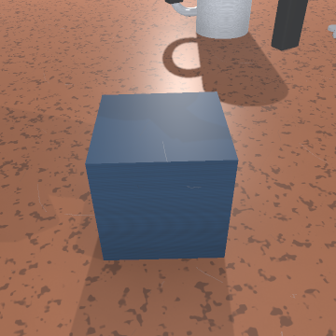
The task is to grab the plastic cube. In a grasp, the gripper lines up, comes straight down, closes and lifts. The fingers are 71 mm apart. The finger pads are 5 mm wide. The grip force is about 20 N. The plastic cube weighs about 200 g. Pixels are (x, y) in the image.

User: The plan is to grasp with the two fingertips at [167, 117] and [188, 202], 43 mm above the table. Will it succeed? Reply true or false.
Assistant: true
